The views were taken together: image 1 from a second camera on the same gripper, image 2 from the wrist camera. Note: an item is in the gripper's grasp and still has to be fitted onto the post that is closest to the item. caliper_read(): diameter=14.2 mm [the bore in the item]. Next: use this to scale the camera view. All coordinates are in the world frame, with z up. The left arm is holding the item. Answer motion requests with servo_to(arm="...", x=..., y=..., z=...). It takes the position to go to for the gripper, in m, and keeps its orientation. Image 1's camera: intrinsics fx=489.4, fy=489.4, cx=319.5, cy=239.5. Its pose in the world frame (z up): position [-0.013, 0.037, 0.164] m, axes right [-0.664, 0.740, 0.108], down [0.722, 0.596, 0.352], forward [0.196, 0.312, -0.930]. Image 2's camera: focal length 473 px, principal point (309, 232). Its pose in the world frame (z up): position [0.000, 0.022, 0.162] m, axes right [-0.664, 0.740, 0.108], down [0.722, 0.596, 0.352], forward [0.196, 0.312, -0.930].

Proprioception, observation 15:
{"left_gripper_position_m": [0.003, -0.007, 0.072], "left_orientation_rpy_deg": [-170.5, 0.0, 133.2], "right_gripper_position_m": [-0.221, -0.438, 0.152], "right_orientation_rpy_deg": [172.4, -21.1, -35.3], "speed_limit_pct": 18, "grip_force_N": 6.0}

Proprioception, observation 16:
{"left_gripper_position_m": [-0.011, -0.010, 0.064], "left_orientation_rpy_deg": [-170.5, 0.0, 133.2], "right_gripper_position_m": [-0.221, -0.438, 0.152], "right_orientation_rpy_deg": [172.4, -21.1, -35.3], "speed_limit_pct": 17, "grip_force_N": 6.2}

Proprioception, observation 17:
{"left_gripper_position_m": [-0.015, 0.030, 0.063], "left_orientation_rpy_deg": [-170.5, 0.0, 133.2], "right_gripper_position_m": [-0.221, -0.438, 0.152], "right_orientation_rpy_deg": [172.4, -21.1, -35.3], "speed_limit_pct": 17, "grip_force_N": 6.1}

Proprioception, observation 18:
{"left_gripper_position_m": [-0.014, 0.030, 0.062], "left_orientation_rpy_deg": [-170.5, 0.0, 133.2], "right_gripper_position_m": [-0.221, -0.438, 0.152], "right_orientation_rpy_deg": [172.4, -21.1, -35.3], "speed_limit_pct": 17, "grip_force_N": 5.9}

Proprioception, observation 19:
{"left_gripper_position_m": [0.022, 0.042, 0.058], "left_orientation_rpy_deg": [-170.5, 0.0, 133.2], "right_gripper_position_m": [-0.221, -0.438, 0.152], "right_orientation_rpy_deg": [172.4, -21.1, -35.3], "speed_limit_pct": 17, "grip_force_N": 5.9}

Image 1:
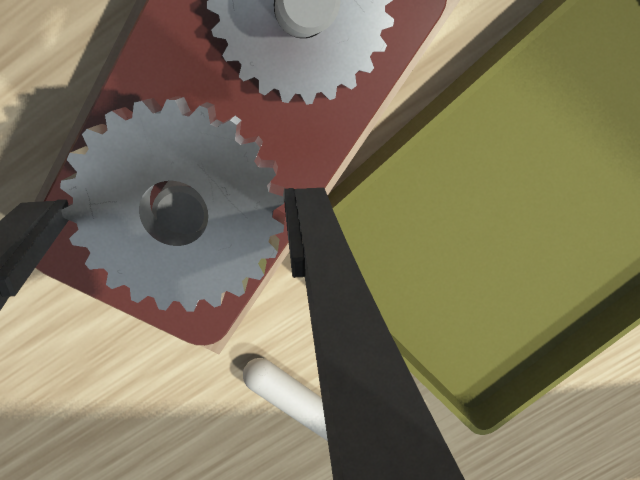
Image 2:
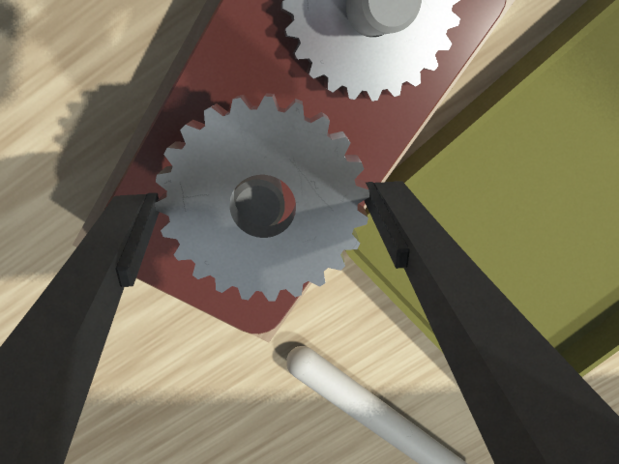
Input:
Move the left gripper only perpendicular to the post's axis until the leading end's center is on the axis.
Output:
servo_to(arm="left", x=0.026, y=0.044, z=0.058)

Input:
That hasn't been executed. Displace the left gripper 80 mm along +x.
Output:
servo_to(arm="left", x=0.102, y=0.042, z=0.058)

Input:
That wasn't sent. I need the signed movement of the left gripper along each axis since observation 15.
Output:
[0.019, 0.049, -0.014]
